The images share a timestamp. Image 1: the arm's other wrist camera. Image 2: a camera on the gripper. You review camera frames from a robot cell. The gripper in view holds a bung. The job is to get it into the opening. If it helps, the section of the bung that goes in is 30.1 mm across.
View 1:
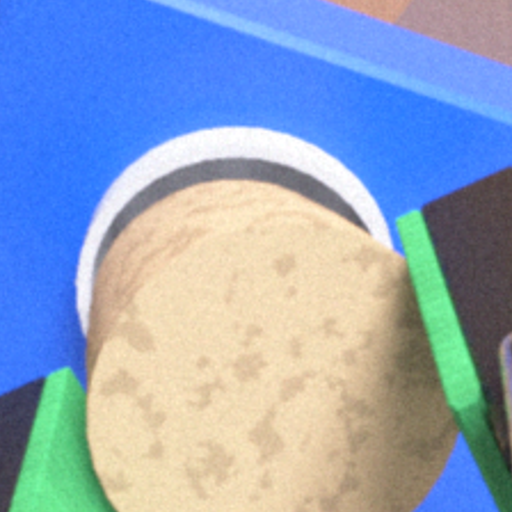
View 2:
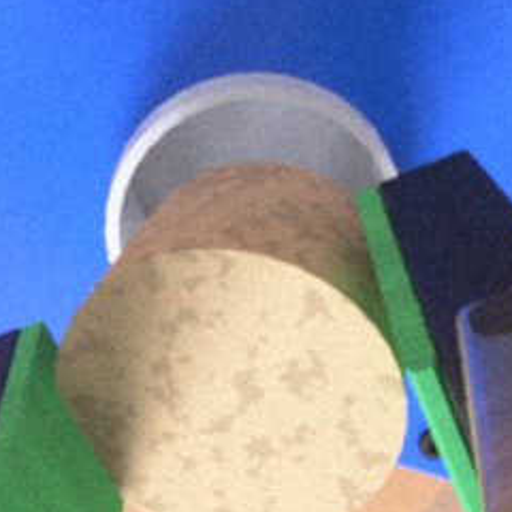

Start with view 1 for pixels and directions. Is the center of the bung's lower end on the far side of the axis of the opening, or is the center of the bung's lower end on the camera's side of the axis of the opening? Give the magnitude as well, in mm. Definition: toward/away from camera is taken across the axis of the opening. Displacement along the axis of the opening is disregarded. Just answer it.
camera's side, 2 mm
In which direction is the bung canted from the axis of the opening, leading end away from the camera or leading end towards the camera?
away
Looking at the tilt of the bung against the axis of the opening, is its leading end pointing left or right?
left
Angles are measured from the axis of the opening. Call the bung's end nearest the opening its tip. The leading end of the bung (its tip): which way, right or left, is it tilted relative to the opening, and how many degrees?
Left, 11°
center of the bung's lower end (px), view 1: x=232, y=319
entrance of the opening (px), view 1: x=240, y=300
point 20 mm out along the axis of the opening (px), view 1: x=240, y=390
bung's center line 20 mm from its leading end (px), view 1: x=277, y=398
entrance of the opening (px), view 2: x=259, y=235
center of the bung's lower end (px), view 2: x=268, y=283
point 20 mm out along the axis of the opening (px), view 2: x=267, y=316
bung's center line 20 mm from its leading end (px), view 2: x=235, y=390
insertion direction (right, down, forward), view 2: [-0.10, -0.50, 0.86]
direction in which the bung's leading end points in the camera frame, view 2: [0.10, -0.56, 0.82]
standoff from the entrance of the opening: 9 mm
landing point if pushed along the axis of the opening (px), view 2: x=265, y=250
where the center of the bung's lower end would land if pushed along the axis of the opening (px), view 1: x=232, y=284
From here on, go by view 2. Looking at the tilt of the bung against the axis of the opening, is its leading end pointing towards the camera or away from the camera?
towards
